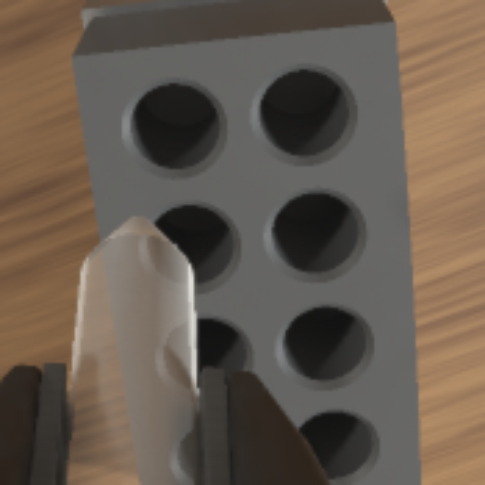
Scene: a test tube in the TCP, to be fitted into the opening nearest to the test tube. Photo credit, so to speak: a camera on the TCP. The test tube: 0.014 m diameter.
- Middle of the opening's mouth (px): [174, 129]
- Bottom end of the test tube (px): [138, 227]
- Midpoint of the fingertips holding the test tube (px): [132, 420]
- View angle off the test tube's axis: 32°
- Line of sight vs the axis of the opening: 18°
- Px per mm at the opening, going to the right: 6.0
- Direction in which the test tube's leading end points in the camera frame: [0.01, -0.51, 0.86]
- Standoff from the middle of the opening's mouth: 45.0 mm
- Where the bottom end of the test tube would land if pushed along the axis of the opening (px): [159, 124]
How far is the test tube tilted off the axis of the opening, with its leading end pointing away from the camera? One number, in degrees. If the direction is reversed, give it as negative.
-9
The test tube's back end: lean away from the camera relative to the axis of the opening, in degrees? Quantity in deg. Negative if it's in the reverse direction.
9
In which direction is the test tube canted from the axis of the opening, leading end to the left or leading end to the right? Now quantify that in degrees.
Left, 5°
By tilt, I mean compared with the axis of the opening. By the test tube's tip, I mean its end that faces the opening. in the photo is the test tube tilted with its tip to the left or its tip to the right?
left
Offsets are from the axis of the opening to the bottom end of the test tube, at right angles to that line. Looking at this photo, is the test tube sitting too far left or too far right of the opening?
It's sitting too far left.
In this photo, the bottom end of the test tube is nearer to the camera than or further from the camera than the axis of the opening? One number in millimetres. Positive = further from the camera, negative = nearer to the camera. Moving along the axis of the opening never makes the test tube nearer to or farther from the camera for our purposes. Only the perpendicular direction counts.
-0.3
